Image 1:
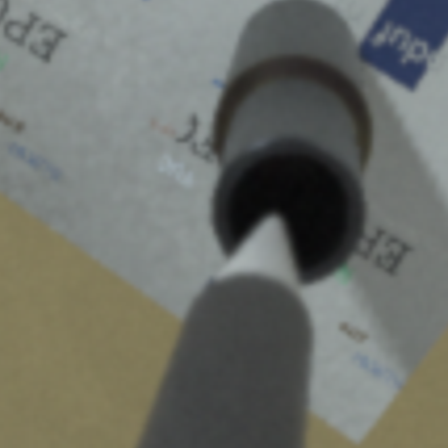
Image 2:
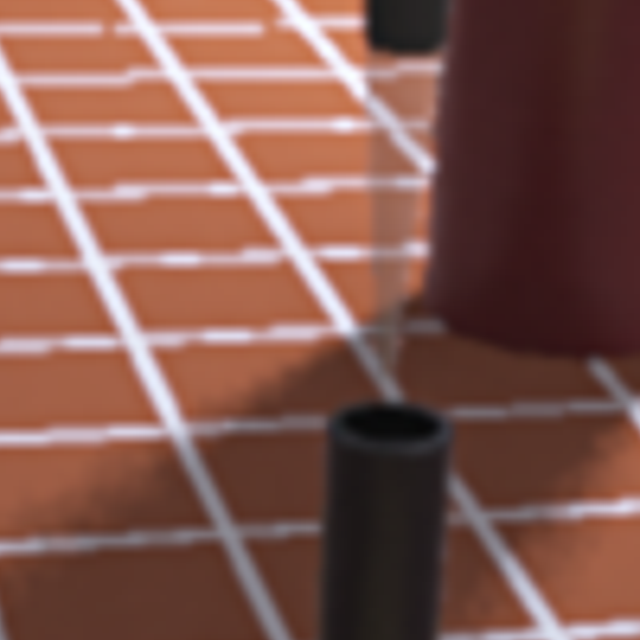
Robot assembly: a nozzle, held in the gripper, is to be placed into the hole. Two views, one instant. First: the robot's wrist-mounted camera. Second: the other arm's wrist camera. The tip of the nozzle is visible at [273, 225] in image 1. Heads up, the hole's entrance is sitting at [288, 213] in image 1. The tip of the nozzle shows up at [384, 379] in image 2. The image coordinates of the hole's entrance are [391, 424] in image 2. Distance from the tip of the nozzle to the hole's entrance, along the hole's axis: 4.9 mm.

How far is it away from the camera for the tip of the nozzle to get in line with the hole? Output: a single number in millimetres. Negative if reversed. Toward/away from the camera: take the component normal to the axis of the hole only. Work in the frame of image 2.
-1

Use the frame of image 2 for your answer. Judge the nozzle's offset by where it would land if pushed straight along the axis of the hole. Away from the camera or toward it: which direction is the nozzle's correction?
Toward the camera.

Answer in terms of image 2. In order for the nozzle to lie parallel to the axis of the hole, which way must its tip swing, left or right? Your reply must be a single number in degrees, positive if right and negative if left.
0

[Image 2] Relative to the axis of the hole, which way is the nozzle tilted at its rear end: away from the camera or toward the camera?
Away

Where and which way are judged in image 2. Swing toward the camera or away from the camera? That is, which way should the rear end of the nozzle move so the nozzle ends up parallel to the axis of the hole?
Toward
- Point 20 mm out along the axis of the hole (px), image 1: [285, 266]
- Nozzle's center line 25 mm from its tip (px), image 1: [258, 292]
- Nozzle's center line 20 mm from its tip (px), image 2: [394, 202]
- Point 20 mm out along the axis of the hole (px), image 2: [401, 251]
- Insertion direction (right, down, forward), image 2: [-0.05, 0.87, 0.49]
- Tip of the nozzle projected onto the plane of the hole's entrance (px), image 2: [382, 420]
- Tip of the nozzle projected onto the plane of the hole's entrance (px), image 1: [274, 213]

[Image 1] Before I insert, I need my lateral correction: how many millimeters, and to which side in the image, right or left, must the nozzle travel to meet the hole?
1 mm, right
